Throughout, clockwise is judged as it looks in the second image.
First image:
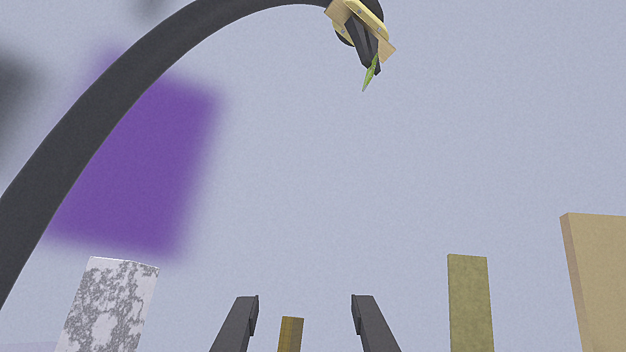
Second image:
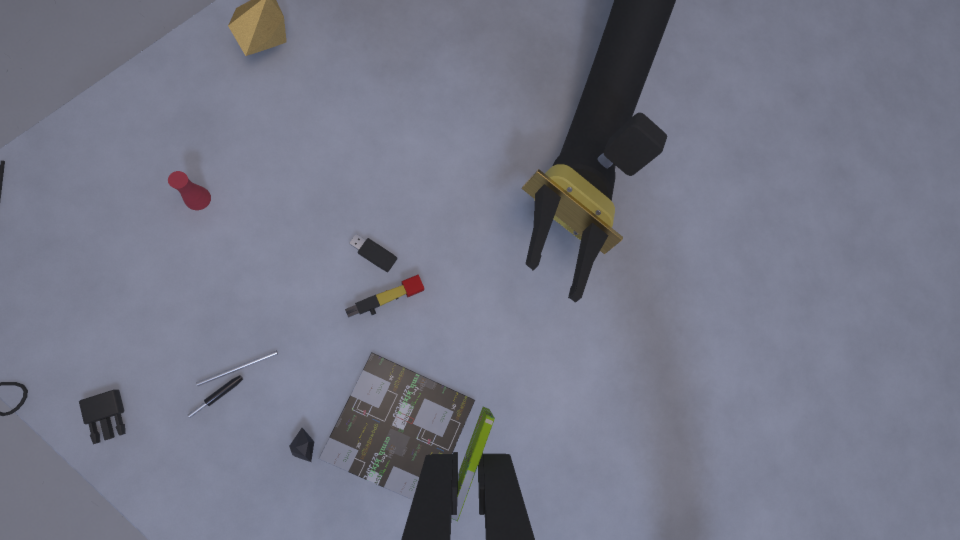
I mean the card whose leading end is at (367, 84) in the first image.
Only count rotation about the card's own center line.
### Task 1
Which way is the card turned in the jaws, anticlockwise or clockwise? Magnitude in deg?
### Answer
clockwise, 21 degrees

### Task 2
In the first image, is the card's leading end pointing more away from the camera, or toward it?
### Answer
toward

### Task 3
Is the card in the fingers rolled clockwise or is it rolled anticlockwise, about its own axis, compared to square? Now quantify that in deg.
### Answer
clockwise, 21 degrees
